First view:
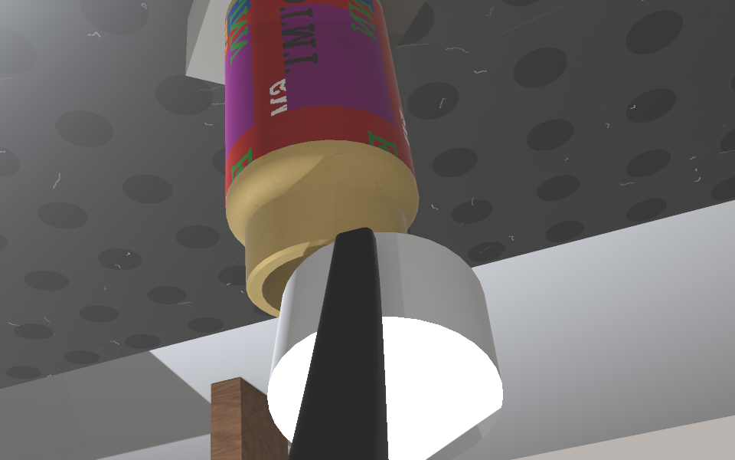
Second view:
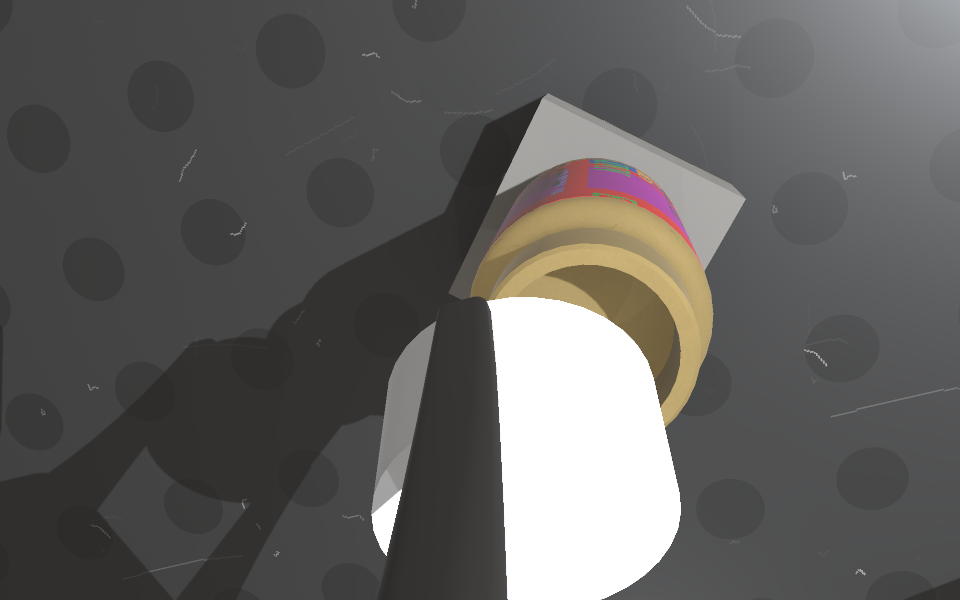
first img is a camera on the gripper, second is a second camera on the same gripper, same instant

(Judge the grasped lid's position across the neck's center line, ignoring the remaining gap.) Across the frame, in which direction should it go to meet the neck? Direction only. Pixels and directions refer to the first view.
left
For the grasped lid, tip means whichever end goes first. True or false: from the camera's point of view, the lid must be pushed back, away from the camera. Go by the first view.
True
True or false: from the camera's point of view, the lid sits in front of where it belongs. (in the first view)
True
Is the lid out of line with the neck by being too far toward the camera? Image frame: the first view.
Yes
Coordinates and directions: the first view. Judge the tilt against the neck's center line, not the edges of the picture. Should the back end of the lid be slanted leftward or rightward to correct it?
It should be slanted rightward.
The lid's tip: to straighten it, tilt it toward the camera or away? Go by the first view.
Toward, by 21°.
